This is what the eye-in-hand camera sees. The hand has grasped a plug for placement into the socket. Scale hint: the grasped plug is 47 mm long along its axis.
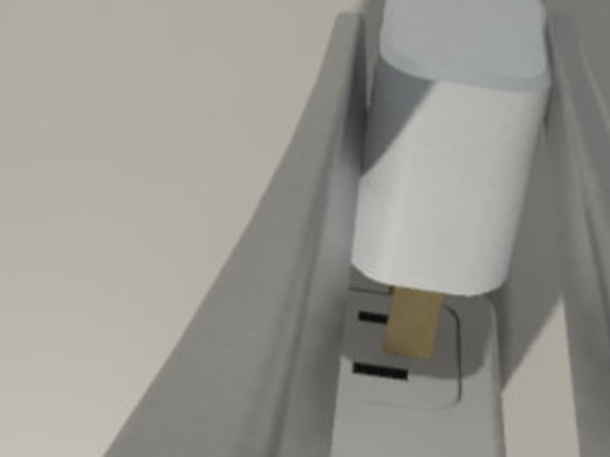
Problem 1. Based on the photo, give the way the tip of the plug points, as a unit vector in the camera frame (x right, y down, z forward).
[-0.17, 0.89, 0.43]
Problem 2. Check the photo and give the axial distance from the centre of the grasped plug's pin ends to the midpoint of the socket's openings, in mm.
2.6 mm
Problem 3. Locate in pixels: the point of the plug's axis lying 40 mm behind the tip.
(458, 68)
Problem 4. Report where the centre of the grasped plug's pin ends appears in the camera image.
(407, 323)
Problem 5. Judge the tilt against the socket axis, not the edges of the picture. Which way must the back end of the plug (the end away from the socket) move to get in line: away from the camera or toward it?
Away from the camera
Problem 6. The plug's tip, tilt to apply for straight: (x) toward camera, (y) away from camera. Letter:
x
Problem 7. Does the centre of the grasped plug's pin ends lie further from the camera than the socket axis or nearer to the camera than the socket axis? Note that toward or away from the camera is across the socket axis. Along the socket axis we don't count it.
Further
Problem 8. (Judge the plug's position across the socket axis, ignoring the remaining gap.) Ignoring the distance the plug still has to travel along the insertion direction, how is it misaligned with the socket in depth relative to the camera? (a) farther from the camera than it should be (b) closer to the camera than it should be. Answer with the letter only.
a
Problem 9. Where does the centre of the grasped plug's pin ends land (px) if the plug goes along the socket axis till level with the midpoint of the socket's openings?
(404, 340)
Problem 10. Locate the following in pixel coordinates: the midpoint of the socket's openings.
(382, 344)
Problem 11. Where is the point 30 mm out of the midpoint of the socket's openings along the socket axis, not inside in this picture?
(418, 146)
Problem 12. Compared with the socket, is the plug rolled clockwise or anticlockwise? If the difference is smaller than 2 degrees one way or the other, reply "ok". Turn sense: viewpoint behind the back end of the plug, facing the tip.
ok
